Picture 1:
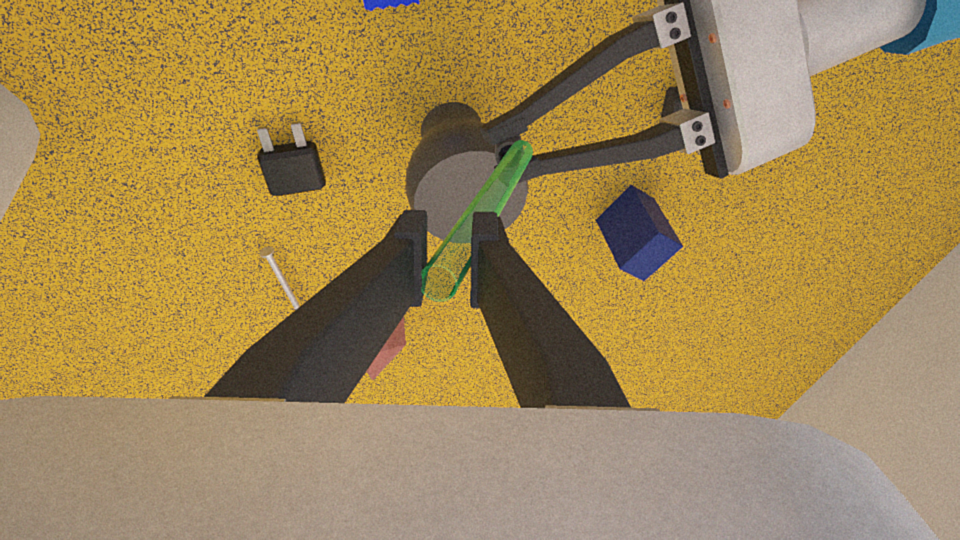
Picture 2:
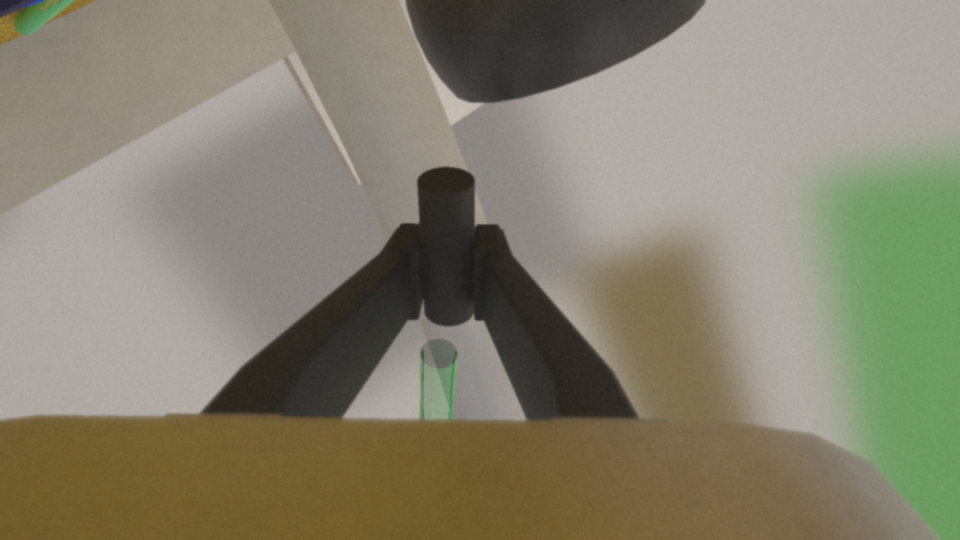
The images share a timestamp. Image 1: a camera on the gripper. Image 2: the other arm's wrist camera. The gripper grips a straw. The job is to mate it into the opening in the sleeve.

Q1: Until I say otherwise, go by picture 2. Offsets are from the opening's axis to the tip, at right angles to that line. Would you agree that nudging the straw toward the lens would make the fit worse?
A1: Yes
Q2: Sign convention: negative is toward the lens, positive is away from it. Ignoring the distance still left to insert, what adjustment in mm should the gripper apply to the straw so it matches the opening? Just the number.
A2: 6.5
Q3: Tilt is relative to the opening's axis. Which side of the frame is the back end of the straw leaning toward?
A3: Left
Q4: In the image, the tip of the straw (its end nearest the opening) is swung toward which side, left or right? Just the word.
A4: right
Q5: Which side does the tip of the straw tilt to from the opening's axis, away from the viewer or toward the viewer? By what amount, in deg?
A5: 10.4 deg toward
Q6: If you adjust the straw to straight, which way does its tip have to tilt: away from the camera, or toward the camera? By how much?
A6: Away from the camera, 10.4 degrees
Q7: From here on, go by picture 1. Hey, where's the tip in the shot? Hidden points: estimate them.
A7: (521, 151)
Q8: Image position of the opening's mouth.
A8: (509, 156)
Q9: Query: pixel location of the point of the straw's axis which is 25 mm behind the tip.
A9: (513, 163)
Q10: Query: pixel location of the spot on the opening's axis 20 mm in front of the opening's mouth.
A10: (511, 166)
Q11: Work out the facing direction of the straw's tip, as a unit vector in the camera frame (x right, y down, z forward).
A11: [0.20, -0.39, 0.90]
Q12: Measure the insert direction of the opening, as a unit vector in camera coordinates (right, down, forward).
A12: [0.01, -0.40, 0.92]
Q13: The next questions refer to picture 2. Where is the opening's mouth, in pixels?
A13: (449, 309)
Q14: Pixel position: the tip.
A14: (438, 353)
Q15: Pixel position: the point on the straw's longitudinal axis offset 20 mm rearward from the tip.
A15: (437, 391)
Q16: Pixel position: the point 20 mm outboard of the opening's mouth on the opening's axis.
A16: (450, 359)
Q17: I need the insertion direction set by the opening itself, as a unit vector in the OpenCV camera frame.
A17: [0.01, -0.81, -0.59]
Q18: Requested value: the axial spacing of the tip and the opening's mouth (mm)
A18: 11.2
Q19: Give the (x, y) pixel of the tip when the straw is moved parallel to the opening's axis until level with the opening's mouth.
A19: (437, 324)
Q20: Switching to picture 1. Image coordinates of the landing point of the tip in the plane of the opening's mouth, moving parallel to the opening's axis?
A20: (520, 146)
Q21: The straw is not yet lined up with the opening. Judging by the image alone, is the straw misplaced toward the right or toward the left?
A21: Toward the right
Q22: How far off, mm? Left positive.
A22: -5.3 mm
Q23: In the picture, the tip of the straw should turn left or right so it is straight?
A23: left
